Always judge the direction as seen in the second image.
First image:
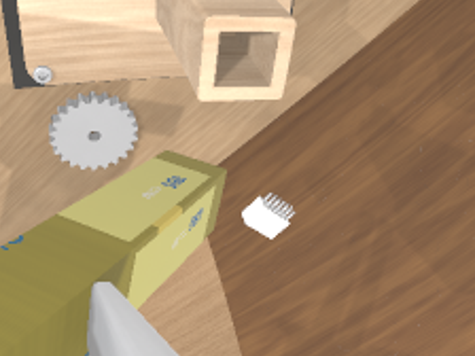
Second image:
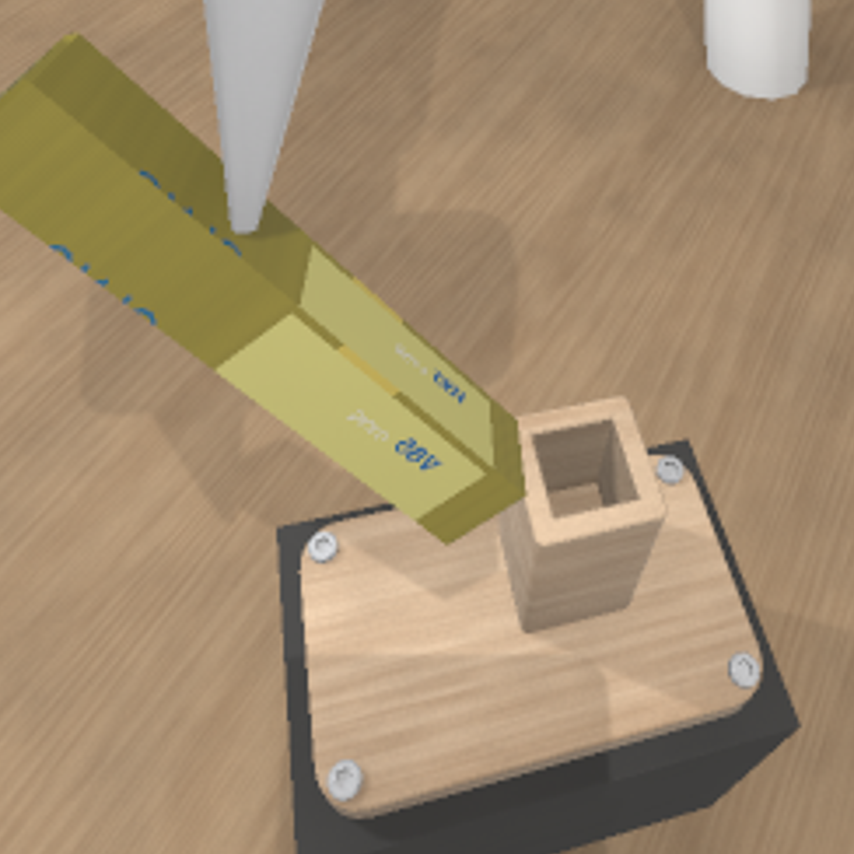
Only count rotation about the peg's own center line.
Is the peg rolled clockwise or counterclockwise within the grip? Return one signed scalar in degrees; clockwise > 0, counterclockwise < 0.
6

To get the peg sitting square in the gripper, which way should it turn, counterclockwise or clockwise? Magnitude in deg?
Counterclockwise, 6 degrees

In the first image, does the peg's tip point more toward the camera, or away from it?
Away
